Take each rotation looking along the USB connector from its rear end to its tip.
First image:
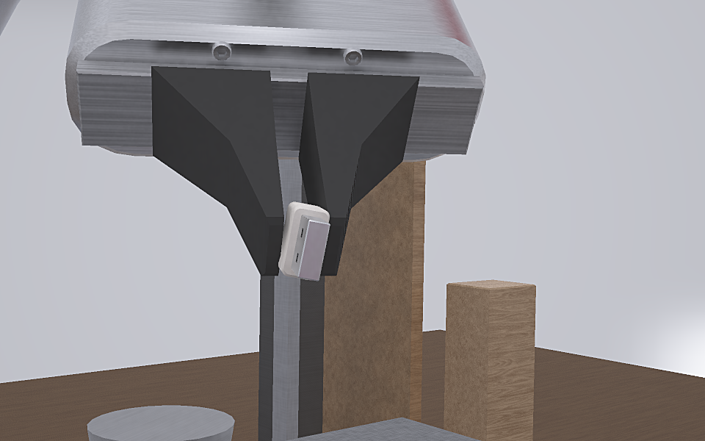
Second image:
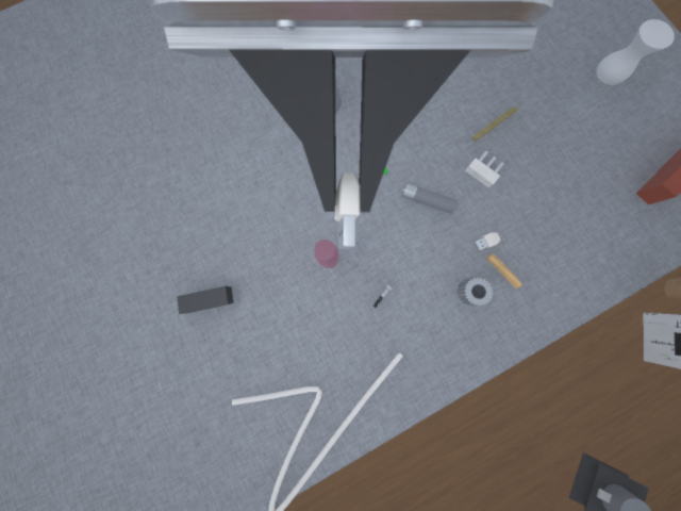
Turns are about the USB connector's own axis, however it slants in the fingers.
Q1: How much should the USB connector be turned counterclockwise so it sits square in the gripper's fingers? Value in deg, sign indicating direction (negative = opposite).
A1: -10
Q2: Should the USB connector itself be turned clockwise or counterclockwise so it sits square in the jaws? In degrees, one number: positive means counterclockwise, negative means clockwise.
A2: -10
